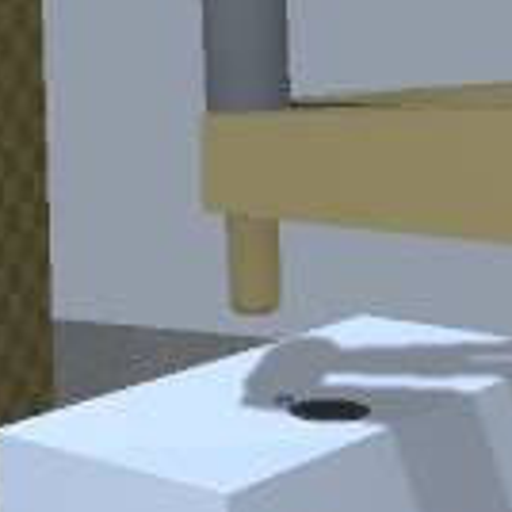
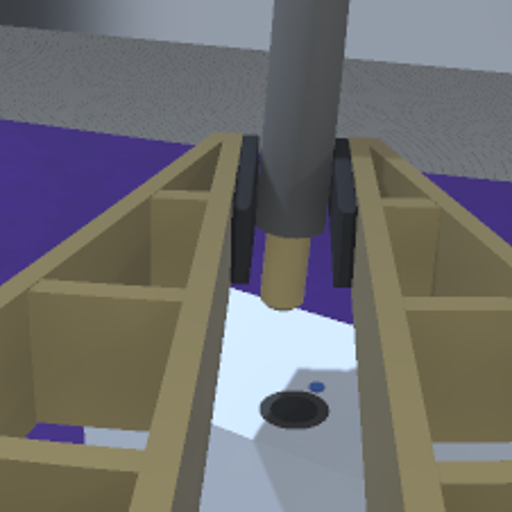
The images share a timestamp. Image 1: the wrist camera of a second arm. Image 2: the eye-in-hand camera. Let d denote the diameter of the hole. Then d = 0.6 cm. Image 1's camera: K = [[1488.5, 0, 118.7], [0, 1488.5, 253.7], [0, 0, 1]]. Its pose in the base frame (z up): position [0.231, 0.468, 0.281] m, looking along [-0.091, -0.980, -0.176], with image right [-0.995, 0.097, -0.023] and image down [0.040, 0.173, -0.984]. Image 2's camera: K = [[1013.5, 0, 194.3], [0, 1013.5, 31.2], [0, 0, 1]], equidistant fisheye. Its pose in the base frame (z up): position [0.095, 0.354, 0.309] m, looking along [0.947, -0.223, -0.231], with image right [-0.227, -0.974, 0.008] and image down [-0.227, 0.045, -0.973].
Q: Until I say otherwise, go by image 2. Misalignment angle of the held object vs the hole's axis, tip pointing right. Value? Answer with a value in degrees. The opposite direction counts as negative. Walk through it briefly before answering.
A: Tip at (281, 304)
30 mm back along its center line: (305, 73)
If it were straight, that would be at (290, 75)
The difference has a component of 14.6 px right
At about 8.57 px/mm, that's 14.6 / 8.57 = 1.7 mm
Its upper end leans asin(1.7 / 30) = 3° that way, so its tip points left
Final answer: -3
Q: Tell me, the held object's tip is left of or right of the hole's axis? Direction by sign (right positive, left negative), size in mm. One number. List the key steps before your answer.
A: Tip at (281, 304), hole at (294, 409)
Gap along the axis ≈ 11.0 mm
Pushed straight in, it lands at (277, 377)
Its miss has a component of 18.7 px left
Scale that way ≈ 7.86 px/mm
Offset = 18.7 / 7.86 = 2.4 mm
Final answer: -2.4
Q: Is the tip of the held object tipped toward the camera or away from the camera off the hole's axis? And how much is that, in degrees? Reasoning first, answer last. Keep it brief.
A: If it were straight, the held object would be seen about 61° from end-on
It's seen about 64° from end-on
Its upper end leans 64 - 61 = 3° away from the camera, so its tip points toward the camera
Final answer: Toward, 3°
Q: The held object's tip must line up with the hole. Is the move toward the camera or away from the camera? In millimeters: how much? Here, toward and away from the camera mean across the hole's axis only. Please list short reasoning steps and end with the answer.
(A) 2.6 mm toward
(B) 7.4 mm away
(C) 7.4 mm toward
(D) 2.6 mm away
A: Image 2: tip at (281, 304), hole at (294, 409)
Image 1: tip at (255, 312), hole at (328, 410)
Let g be the gap along the axis, d the offset away from image 2's camera, and s the offset to the right in image 2
s ≈ -2.4 mm
In image 2 it looks 13.3 mm out along the axis: 0.82 g + 0.57 d + 0.01 s = 13.3
In image 1 it looks -7.6 mm across the axis (right is positive): -0.99 d + 0.1 s = -7.6
Solving: g = 11.1 mm, d = 7.4 mm
Final answer: C
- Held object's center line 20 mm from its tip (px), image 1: (248, 121)
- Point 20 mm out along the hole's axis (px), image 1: (329, 225)
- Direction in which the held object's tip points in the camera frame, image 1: [0.05, 0.99, 0.11]
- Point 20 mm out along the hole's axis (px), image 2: (302, 268)
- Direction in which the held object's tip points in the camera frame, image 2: [-0.07, 0.98, 0.20]
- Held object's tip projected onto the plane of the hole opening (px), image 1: (256, 413)
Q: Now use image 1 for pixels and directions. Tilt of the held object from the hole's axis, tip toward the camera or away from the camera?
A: Toward
